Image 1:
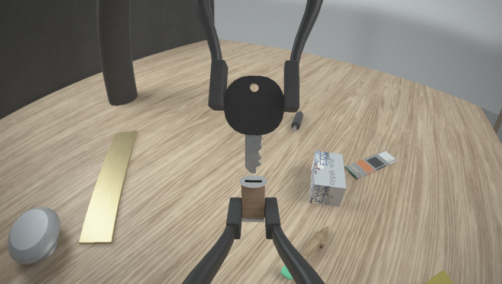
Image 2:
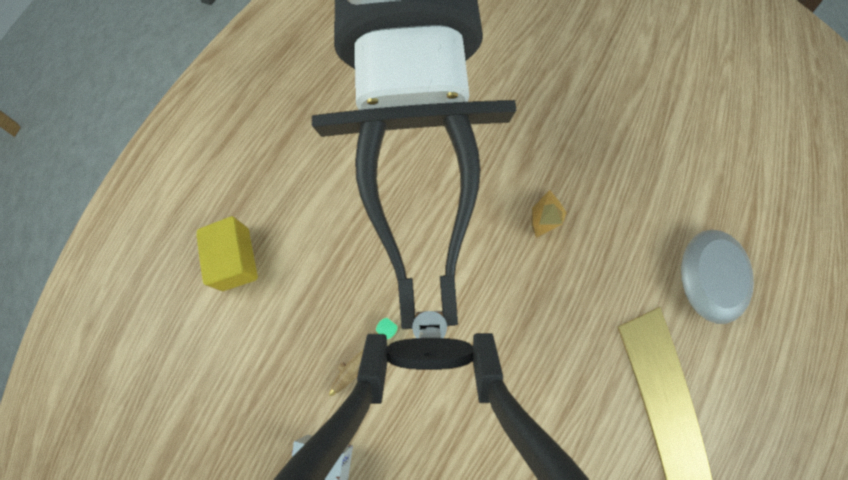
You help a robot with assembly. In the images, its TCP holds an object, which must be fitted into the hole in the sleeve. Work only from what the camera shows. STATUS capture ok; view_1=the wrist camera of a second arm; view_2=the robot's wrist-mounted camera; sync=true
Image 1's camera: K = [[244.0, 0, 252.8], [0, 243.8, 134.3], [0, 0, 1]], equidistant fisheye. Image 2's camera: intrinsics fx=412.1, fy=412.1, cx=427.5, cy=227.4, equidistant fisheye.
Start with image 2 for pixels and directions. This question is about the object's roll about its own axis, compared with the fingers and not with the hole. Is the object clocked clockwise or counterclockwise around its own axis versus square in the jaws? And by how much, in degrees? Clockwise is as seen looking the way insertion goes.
0 deg
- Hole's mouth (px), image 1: (253, 181)
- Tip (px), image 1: (253, 172)
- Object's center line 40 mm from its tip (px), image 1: (254, 89)
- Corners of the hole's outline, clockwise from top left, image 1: (245, 180), (261, 180), (261, 182), (244, 182)
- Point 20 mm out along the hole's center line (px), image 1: (253, 143)
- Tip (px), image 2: (429, 330)
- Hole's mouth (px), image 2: (429, 327)
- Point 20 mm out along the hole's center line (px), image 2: (430, 339)
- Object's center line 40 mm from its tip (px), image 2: (430, 358)
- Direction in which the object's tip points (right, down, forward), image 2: [0.00, 0.03, 1.00]
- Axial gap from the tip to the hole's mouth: 5 mm
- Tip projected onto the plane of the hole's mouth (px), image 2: (429, 327)
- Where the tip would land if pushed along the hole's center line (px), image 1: (253, 181)
